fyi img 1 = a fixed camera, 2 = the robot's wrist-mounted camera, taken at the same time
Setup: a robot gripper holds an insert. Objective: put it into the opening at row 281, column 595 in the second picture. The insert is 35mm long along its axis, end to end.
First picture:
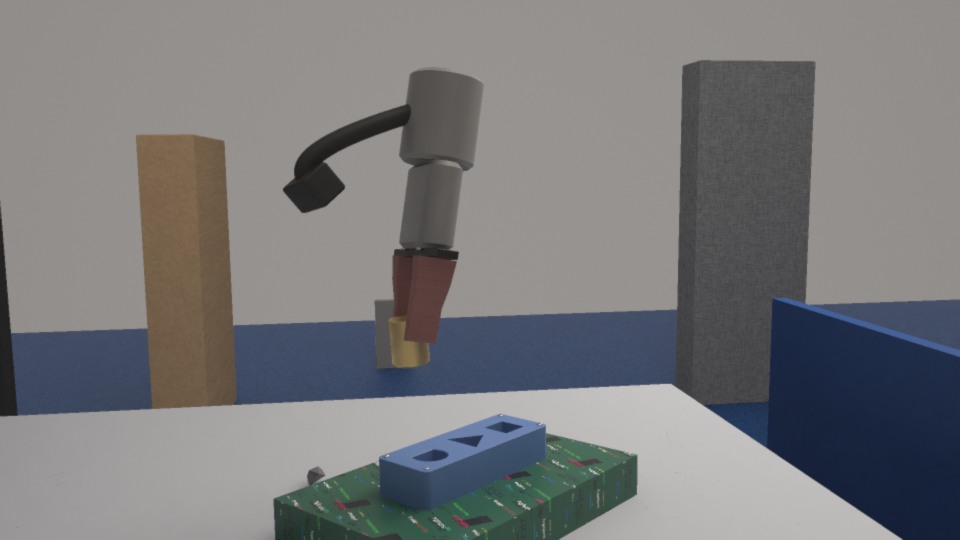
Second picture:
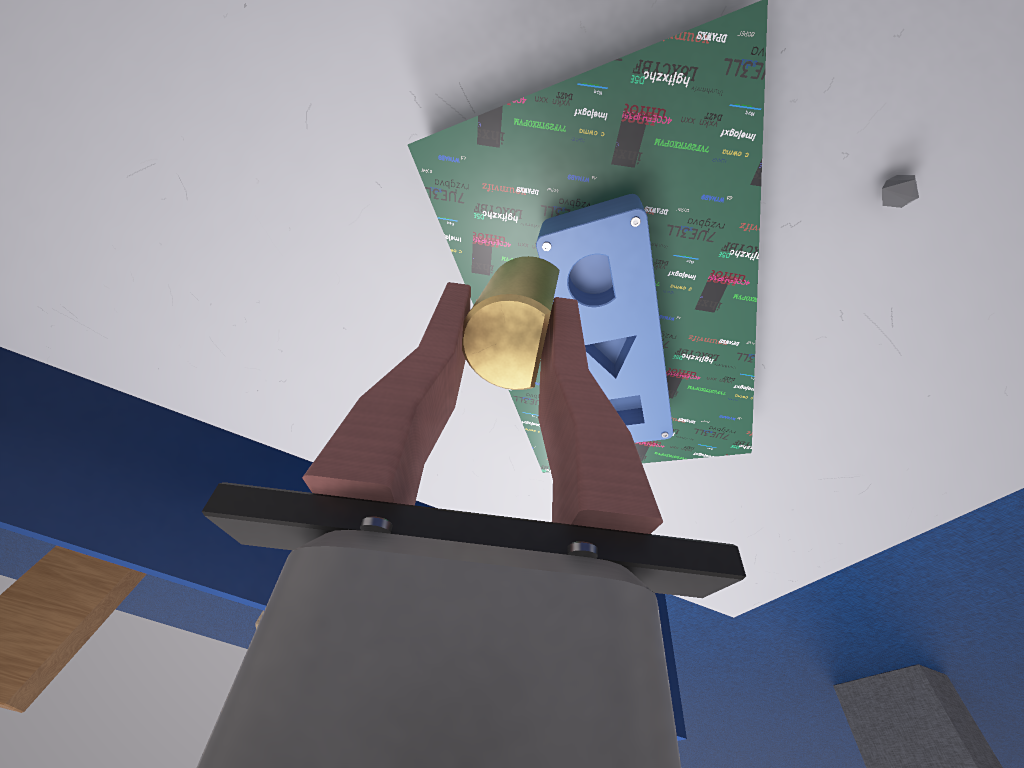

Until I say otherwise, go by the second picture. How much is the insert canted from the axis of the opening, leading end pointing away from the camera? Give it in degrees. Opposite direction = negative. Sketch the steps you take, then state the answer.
If it were straight, the insert would be seen about 26° from end-on
It's seen about 22° from end-on
Its rear end leans 26 - 22 = 4° toward the camera, so its leading end points away from the camera
Final answer: 4
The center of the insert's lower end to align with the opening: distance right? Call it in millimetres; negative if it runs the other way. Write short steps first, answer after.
Leading end at (529, 297), opening at (595, 281)
Gap along the axis ≈ 82.5 mm
Pushed straight in, it lands at (548, 224)
Its miss has a component of 51.1 px left
Scale that way ≈ 1.98 px/mm
Offset = 51.1 / 1.98 = 25.8 mm
Final answer: 25.8
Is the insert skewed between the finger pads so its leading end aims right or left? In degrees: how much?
7 degrees right
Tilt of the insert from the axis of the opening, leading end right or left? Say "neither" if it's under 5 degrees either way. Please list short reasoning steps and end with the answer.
Leading end at (529, 297)
30 mm back along its center line: (514, 339)
If it were straight, that would be at (516, 346)
The difference has a component of 1.9 px left
At about 3.74 px/mm, that's 1.9 / 3.74 = 0.5 mm
Its rear end leans asin(0.5 / 30) = 1° that way, so its leading end points right
Final answer: neither
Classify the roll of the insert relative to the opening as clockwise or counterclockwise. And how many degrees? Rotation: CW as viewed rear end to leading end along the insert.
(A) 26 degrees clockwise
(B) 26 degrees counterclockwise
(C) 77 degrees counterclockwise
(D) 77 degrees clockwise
A
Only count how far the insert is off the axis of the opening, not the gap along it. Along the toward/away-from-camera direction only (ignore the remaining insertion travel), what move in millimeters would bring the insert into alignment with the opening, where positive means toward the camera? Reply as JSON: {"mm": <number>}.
{"mm": -28.3}
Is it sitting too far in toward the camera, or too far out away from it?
Too far in toward the camera
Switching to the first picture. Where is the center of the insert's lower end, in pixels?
(411, 363)
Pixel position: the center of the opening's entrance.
(429, 455)
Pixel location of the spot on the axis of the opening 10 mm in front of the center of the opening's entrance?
(429, 442)
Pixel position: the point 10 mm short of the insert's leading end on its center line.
(410, 350)
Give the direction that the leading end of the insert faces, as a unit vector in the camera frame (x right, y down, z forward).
[0.06, 0.98, 0.19]
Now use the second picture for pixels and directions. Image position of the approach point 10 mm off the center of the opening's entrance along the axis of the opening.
(595, 289)
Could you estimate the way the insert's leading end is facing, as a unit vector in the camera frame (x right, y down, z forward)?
[0.17, -0.55, 0.82]
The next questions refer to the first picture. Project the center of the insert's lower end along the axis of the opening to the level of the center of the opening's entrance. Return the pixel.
(413, 471)
